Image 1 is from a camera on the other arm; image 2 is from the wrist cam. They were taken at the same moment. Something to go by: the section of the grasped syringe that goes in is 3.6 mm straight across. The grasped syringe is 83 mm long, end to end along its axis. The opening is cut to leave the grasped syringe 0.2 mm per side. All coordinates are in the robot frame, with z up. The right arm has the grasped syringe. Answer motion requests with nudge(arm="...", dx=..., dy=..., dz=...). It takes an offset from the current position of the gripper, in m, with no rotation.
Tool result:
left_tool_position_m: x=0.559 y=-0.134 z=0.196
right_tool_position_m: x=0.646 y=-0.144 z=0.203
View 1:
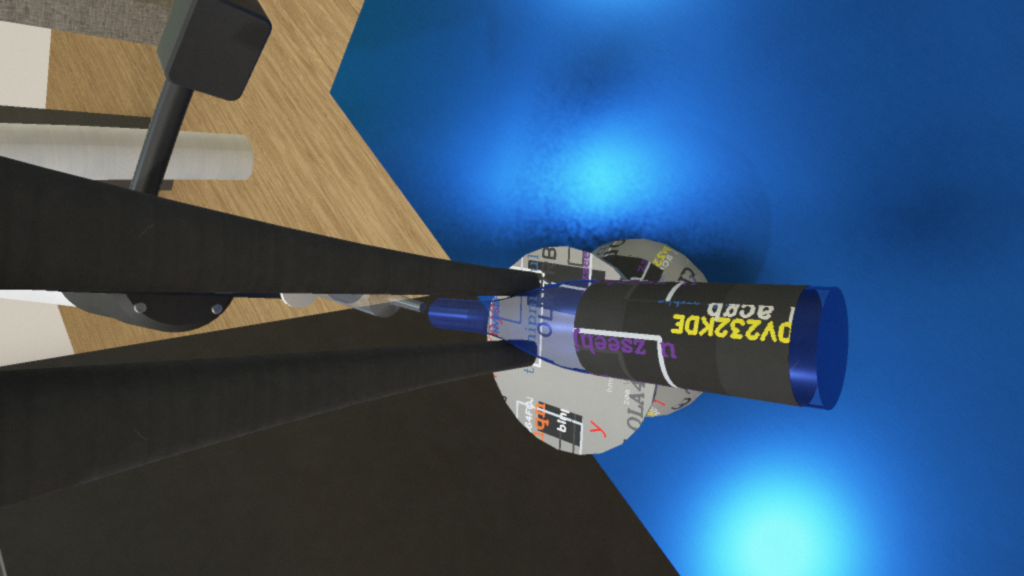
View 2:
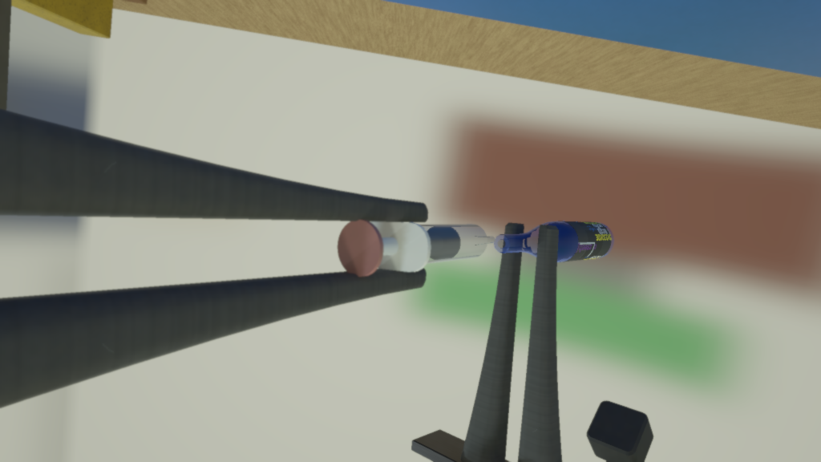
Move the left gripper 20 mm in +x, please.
nudge(arm="left", dx=0.020, dy=0.000, dz=0.000)
